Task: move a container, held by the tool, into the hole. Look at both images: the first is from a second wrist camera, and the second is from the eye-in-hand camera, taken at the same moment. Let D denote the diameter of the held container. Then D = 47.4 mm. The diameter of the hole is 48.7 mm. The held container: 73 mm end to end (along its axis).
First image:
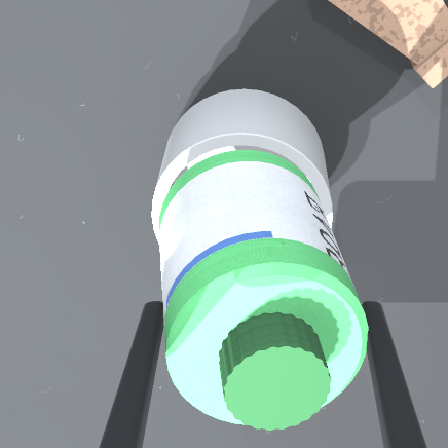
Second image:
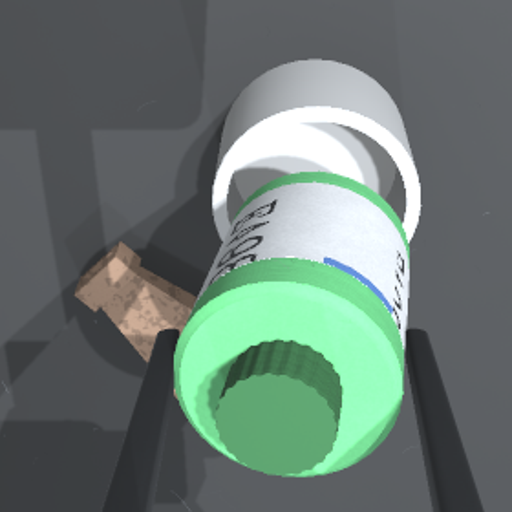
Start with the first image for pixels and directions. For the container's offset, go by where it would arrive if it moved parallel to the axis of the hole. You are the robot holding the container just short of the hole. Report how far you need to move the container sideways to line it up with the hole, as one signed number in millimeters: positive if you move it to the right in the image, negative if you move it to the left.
+0.6 mm
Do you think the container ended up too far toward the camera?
Yes
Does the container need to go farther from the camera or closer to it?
Farther from the camera, by 6.7 mm.
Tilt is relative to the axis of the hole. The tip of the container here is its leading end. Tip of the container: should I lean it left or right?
Right.
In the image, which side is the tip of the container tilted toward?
Left
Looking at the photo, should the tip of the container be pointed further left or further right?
It should be pointed further right.
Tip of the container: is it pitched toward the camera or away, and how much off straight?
Toward, 2.0°
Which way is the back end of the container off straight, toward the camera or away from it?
Away from the camera, by 2.0°.
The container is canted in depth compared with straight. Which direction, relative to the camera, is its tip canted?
Toward the camera
